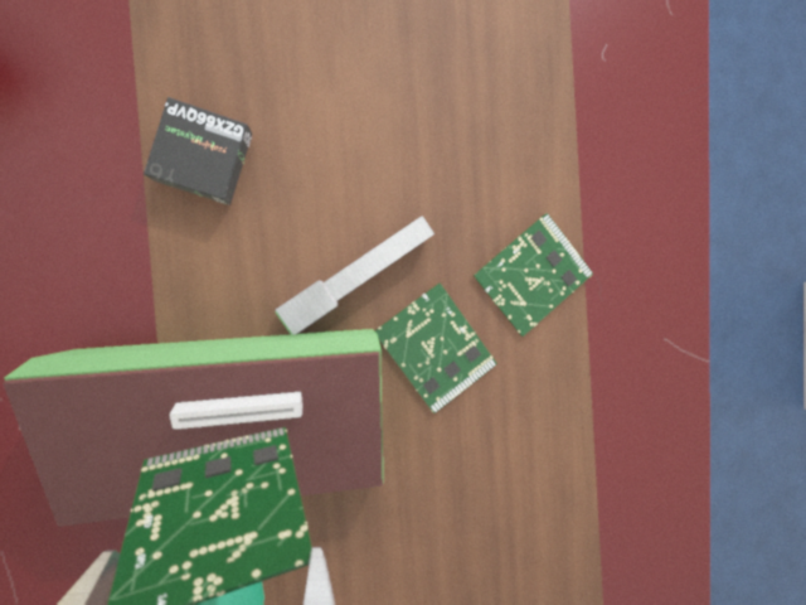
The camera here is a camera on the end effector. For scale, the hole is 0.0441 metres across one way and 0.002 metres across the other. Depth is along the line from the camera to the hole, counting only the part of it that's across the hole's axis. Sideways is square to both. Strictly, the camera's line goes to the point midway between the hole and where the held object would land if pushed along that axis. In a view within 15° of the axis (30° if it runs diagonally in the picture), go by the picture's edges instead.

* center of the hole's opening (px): (237, 415)
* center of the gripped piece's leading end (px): (218, 444)
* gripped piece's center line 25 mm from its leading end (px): (218, 498)
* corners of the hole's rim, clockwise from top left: (177, 418), (293, 407), (294, 411), (178, 422)
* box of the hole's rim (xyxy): [177, 407, 294, 422]
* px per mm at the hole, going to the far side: 2.2
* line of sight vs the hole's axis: 36 deg
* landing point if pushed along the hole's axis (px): (235, 400)

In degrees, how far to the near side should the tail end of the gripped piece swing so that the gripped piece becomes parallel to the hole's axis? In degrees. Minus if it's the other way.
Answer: -5

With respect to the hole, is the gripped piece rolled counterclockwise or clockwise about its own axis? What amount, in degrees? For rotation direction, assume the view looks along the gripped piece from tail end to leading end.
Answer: 0 deg

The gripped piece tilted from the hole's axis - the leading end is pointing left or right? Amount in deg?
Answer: 11 deg left

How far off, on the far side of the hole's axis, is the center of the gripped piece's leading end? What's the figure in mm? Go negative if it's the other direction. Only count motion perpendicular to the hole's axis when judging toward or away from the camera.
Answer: -6.3

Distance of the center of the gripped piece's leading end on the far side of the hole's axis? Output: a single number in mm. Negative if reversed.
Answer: -6.3
